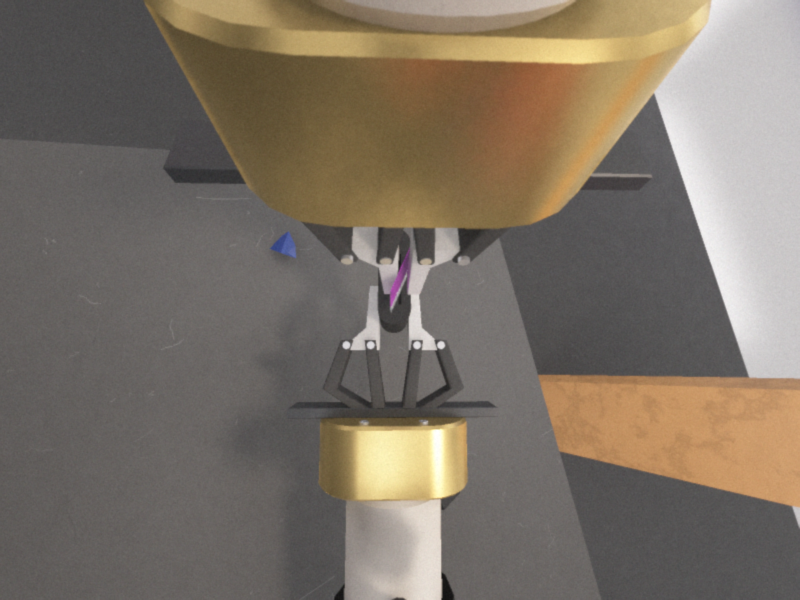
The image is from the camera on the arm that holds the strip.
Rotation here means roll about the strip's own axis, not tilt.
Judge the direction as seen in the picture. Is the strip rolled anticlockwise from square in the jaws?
no
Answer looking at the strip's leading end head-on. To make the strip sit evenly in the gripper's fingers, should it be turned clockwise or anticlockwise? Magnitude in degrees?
22.8 degrees clockwise
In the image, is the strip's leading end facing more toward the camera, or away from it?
away
